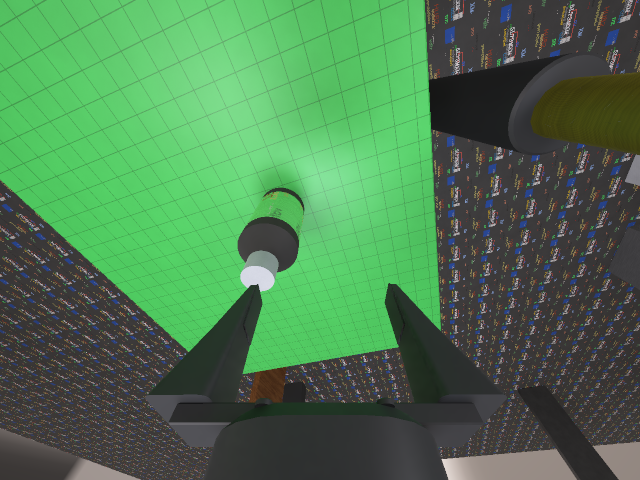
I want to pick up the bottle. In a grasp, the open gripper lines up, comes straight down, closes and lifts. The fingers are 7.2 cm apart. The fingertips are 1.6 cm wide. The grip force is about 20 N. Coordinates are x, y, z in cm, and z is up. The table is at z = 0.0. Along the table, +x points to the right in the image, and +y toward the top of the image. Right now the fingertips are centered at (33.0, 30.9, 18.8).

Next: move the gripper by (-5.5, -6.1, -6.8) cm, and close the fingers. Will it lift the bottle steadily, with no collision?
No

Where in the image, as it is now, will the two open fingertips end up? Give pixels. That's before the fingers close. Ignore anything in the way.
(229, 287) and (302, 286)

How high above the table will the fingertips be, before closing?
12.0 cm

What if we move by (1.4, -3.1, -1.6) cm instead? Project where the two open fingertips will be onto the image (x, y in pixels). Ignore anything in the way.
(291, 309) and (393, 308)

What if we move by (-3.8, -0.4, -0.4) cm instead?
(200, 292) and (319, 291)

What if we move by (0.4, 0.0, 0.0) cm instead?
(267, 293) and (392, 293)
